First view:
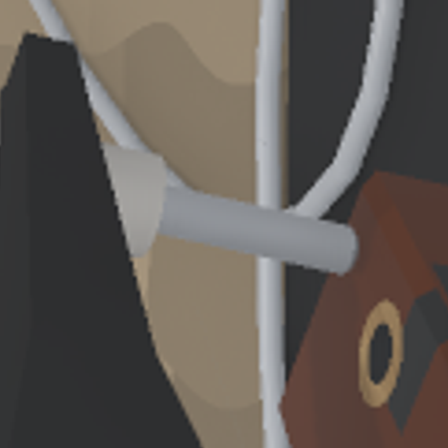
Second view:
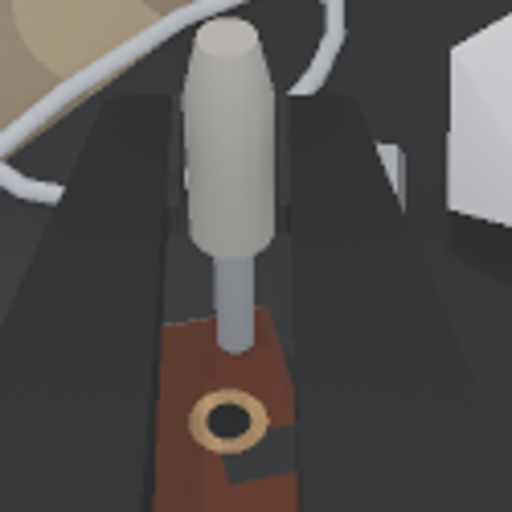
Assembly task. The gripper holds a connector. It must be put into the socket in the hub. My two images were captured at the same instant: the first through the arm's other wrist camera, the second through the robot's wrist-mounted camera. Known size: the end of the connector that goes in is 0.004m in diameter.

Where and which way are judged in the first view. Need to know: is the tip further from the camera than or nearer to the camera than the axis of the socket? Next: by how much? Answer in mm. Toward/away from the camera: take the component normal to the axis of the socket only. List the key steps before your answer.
The first view: tip at (351, 251), socket at (380, 353)
The second view: tip at (236, 341), socket at (228, 421)
Let g be the gap along the axis, d the offset away from the first view's camera, and s the offset downward in the first view
s ≈ -7.5 mm
In the first view it looks 3.4 mm out along the axis: 0.92 g + 0.4 d + 0.01 s = 3.4
In the second view it looks 1.3 mm across the axis (right is positive): -0.65 d - 0.76 s = 1.3
Solving: g = 0.8 mm, d = 6.8 mm
Answer: 6.8 mm further
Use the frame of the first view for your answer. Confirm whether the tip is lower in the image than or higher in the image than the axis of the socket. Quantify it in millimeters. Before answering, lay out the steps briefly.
Tip at (351, 251), socket at (380, 353)
Gap along the axis ≈ 0.9 mm
Pushed straight in, it lands at (361, 253)
Its miss has a component of 94.2 px toward the top of the picture
Scale that way ≈ 12.63 px/mm
Offset = 94.2 / 12.63 = 7.5 mm
Answer: 7.5 mm higher
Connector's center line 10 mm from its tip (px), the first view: (240, 226)
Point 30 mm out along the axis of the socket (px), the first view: (16, 280)
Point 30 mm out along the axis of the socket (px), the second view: (218, 225)
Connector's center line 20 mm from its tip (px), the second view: (232, 213)
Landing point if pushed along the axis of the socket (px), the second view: (236, 346)
